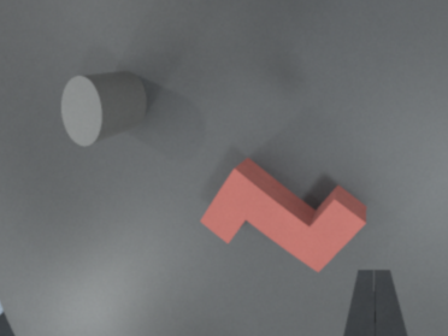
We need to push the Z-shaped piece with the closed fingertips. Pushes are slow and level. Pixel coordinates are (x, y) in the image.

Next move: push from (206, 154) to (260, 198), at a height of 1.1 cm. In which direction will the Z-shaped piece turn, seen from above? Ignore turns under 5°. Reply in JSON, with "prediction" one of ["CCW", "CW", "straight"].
{"prediction": "straight"}
